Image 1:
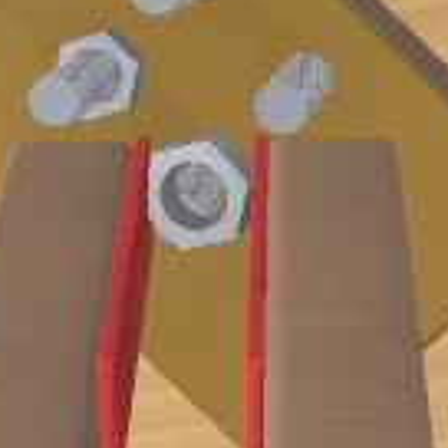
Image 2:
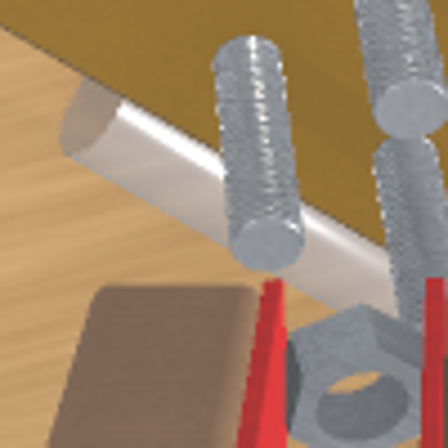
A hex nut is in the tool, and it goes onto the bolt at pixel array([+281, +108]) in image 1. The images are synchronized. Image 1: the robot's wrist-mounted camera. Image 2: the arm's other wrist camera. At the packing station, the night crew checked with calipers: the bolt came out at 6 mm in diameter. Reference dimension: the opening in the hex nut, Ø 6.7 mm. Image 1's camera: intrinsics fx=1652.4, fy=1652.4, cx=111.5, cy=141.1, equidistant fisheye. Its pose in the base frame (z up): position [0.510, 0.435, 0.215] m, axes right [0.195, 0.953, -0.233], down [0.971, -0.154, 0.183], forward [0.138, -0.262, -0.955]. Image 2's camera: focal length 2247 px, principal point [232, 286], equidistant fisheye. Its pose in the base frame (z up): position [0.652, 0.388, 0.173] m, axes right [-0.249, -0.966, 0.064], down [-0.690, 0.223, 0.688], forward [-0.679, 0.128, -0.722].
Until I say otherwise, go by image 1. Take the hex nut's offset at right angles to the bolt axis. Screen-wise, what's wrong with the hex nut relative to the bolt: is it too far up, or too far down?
It's too far down on the screen.
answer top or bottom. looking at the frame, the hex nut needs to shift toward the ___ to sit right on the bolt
top
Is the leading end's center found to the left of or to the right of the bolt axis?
Left
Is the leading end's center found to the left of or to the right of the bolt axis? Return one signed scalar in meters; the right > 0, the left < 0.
-0.005
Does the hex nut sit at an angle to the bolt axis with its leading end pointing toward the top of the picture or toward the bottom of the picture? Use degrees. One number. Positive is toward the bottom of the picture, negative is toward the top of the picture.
-2
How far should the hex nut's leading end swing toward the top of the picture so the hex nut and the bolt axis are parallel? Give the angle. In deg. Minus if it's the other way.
-2
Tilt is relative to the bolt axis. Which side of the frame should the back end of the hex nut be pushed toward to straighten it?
Right
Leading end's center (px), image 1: [209, 183]
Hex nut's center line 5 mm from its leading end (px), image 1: [194, 195]
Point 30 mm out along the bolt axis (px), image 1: [235, 163]
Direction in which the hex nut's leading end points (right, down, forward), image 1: [0.34, -0.21, 0.92]
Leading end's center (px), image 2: [347, 358]
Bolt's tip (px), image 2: [267, 246]
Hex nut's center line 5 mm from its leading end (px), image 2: [362, 406]
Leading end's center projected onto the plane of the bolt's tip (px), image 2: [324, 197]
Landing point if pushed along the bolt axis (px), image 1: [238, 149]
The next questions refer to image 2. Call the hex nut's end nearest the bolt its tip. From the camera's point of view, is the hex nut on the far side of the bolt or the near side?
The near side
